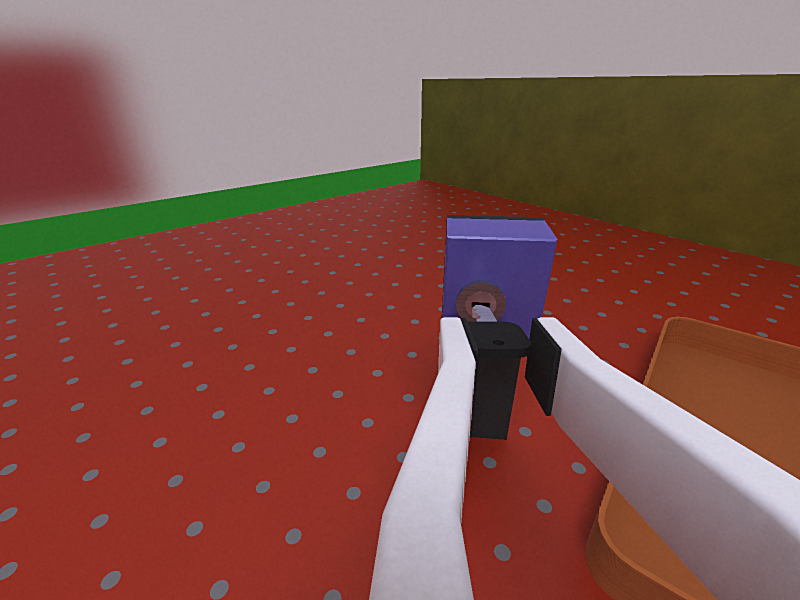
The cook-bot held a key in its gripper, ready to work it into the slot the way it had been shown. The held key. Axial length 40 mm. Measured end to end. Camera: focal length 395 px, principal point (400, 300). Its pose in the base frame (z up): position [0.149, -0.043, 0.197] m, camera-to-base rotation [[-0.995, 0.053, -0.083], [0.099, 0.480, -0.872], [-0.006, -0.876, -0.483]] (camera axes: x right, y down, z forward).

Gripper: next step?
Tilt the key's tail end 8° left and 7° to the far side, pivoting on its leading end. Move the key 1.2 mm right and 6.0 mm to the far side. Then slide it straight in.

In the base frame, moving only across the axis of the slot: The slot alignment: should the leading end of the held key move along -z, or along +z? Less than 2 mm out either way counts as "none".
-z

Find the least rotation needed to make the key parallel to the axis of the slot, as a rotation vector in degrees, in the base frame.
[-8, 2, -6]

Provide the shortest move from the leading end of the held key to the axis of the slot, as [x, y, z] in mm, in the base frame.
[-2.3, 0.5, -5.6]

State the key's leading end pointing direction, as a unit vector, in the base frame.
[-0.10, -0.99, -0.14]

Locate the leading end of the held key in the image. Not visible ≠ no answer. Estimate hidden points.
(478, 307)

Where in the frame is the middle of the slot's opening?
(480, 305)

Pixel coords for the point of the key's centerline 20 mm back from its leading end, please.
(488, 327)

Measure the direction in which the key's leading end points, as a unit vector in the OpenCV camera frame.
[0.00, -0.35, 0.94]

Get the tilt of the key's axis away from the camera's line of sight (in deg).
24

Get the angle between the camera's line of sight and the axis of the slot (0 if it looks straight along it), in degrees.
30

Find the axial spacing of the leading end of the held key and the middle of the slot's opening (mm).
12.5

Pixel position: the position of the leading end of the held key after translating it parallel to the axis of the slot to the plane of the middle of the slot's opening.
(476, 294)

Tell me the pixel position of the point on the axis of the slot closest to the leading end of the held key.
(482, 319)

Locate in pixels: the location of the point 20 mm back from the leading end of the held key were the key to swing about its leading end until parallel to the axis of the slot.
(481, 334)
